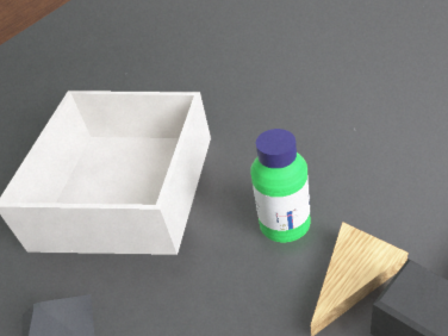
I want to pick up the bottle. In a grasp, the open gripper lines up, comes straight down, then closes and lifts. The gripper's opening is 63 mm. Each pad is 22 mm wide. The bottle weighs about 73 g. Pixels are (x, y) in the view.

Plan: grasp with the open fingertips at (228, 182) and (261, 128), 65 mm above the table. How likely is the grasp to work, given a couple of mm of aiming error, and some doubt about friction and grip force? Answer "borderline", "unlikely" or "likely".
unlikely
